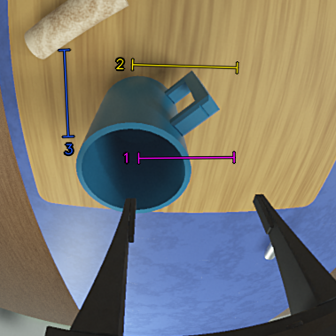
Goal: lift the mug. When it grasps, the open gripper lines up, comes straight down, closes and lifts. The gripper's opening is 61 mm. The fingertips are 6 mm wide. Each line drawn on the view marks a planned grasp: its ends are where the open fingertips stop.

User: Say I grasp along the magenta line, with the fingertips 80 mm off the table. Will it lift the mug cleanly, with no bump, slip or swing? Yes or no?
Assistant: Yes
